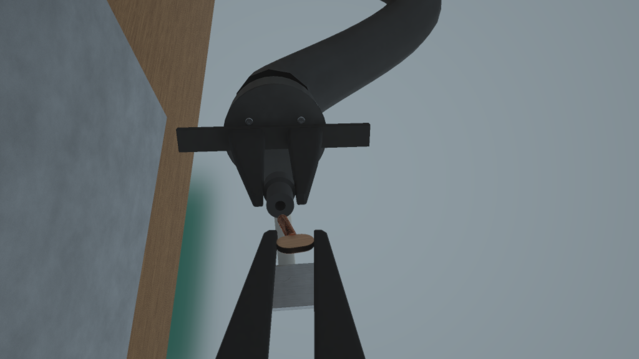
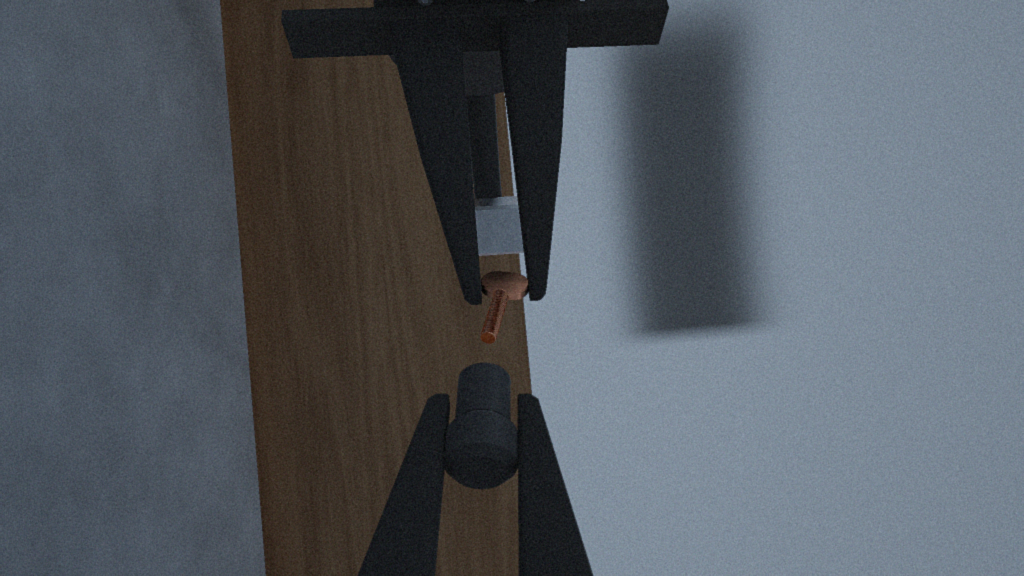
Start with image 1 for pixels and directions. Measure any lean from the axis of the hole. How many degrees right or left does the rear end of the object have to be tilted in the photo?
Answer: 10.7° left.

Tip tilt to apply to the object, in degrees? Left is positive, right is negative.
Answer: -10.7°

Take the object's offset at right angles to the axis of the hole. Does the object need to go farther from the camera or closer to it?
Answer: Farther from the camera, by 1.0 mm.

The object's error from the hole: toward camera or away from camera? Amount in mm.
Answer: Toward camera, 1.0 mm.

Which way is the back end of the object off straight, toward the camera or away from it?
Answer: Toward the camera, by 1.7°.
